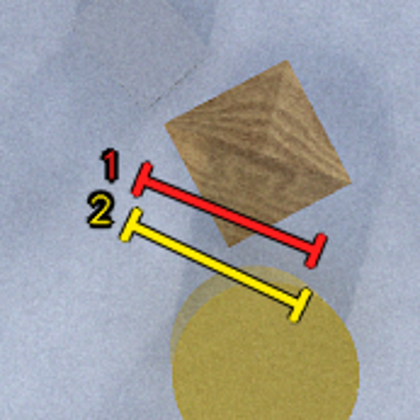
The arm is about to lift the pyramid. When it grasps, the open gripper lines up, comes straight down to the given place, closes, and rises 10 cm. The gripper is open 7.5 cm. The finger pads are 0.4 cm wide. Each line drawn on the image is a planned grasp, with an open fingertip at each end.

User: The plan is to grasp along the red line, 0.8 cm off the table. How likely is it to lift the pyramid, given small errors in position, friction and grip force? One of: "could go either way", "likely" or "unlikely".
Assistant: unlikely
